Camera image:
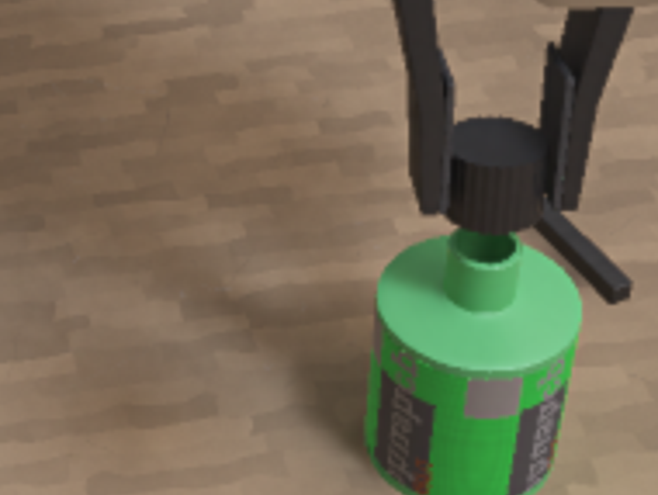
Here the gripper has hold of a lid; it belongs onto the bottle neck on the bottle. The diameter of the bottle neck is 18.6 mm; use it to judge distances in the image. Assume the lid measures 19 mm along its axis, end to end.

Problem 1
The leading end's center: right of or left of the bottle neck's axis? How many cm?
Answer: 0.0 cm

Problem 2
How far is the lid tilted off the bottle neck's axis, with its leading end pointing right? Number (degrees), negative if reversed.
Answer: +2

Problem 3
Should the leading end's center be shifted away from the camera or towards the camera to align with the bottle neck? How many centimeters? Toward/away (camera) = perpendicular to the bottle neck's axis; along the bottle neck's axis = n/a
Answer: 0.0 cm

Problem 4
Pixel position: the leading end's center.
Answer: (490, 207)

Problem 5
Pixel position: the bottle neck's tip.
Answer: (485, 244)

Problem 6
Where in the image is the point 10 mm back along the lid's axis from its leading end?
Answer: (492, 173)

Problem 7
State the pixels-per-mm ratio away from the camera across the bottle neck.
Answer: 2.5

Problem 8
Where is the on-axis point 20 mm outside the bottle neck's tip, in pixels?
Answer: (494, 183)

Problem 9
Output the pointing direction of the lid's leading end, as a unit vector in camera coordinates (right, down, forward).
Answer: [0.06, 0.86, 0.51]

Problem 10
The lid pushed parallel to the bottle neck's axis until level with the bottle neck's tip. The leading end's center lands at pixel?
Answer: (484, 244)
